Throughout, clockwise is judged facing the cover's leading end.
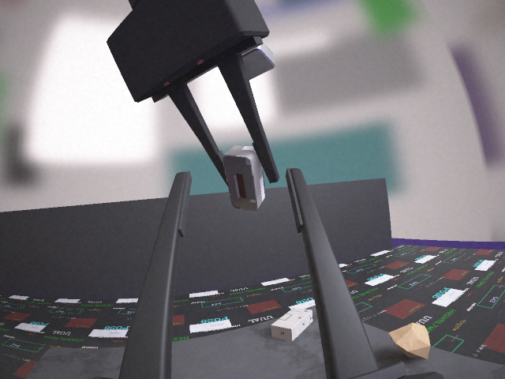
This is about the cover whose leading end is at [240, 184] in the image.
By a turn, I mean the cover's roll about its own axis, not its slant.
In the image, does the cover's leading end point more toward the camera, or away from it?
toward

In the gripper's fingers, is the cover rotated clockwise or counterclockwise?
clockwise
